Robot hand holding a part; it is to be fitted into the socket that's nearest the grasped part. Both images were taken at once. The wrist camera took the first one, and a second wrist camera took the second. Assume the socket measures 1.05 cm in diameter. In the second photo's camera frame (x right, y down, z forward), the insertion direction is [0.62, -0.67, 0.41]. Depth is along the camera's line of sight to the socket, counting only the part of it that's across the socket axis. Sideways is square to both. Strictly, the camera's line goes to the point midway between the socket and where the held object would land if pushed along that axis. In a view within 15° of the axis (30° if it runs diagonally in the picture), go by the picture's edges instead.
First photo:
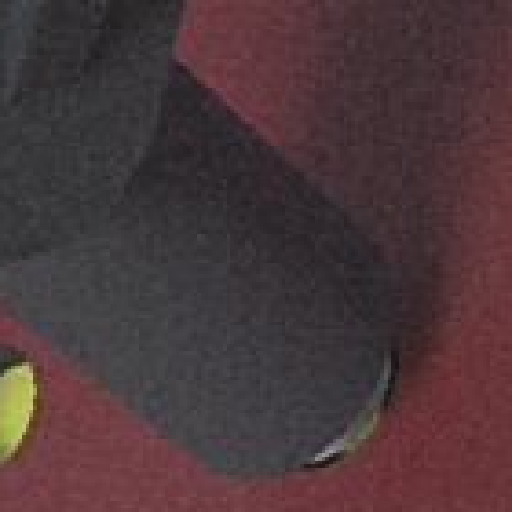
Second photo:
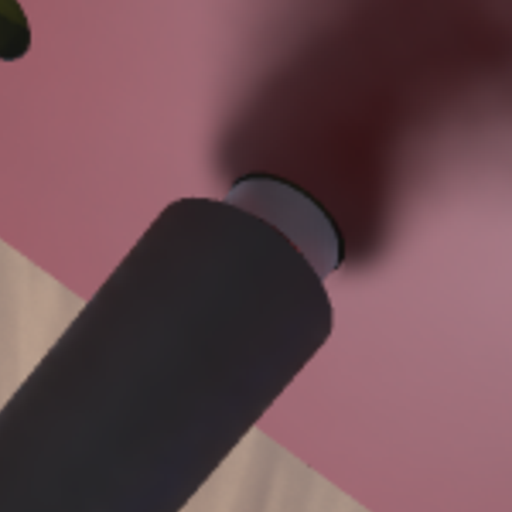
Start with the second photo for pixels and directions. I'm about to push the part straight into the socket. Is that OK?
Yes. It's lined up and straight, so guide it straight in.
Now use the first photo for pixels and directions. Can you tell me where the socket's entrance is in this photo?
(323, 388)
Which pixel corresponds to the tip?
(322, 388)
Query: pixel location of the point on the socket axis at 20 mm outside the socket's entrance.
(170, 261)
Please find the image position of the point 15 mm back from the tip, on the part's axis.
(212, 296)
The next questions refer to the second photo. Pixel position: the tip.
(285, 225)
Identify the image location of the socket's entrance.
(286, 224)
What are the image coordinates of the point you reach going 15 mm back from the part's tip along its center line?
(179, 351)
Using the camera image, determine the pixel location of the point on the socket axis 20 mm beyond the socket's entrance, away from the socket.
(143, 395)
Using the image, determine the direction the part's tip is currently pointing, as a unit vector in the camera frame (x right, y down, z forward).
[0.62, -0.67, 0.41]
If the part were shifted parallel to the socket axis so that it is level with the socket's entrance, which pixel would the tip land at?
(286, 224)
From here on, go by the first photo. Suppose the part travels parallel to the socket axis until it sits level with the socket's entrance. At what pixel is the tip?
(323, 388)
